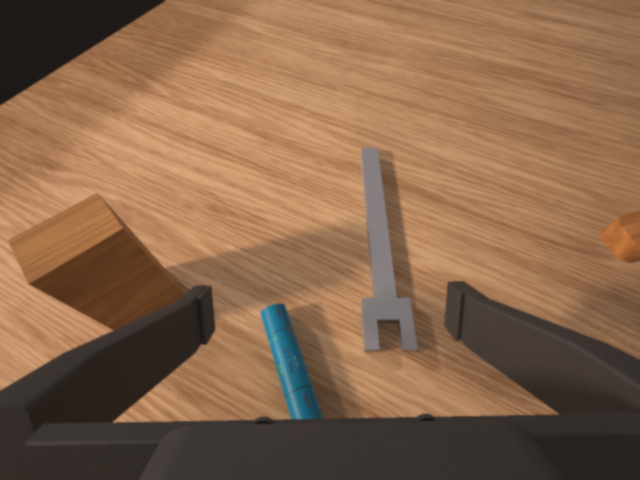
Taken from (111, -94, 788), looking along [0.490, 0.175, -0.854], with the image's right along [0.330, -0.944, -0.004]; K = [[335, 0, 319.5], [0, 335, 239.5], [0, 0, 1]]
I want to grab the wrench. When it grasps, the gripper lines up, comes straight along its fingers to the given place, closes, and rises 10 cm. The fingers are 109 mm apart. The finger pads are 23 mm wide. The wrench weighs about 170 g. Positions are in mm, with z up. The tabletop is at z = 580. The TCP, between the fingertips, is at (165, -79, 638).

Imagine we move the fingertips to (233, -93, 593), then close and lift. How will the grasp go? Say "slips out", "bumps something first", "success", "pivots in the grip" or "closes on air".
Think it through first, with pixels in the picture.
Open fingertips: (299, 244) and (459, 242)
Their height above the table: 13 mm
Way in: clear.
The fingers overlap it by 4 mm from their tips.
Width at the pads: 13 mm
Once gripped, the pads press on it head-on.
Weight: about 170 g
Center of mass: (378, 242)
The pads can hold that.
Answer: success
